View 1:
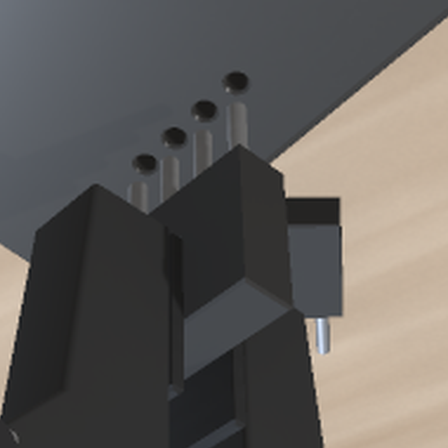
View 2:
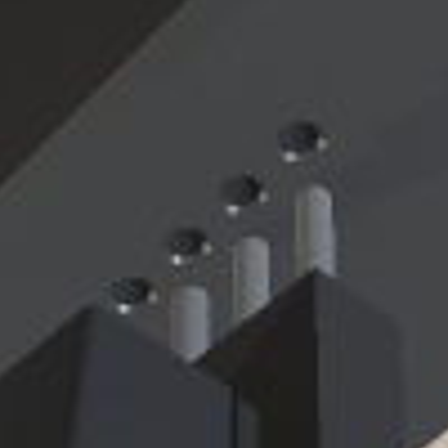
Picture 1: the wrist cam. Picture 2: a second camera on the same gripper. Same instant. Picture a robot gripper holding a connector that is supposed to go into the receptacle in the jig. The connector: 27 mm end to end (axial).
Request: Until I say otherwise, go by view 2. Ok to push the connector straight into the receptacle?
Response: Not yet. Swing the connector's rear end 5° right and 5° away from the camera, pivoting on its tip. Roll it 3° counterclockwise, as seen from its rear end. Then guide it straight in.
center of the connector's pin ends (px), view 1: (186, 149)
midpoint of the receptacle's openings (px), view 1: (189, 125)
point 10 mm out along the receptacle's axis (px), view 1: (181, 184)
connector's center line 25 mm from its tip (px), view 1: (187, 332)
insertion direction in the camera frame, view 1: [0.10, -0.69, 0.71]
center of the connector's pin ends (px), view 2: (220, 274)
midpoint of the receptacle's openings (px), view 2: (212, 220)
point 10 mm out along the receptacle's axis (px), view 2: (229, 353)
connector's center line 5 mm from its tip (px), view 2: (219, 337)
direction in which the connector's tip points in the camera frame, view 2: [0.00, -0.75, 0.66]
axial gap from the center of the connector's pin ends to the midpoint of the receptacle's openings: 4.2 mm
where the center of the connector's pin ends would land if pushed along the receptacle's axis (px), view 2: (213, 220)
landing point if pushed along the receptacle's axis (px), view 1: (189, 125)
